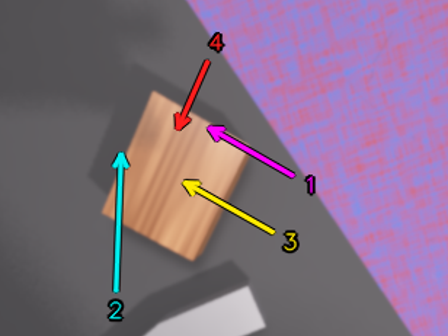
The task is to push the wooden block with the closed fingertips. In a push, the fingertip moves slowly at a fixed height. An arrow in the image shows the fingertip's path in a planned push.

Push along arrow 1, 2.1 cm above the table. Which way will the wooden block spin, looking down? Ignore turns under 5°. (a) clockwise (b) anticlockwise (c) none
b

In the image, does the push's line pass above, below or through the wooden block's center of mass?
Above it

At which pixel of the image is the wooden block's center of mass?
[180, 180]

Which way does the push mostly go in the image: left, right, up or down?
left
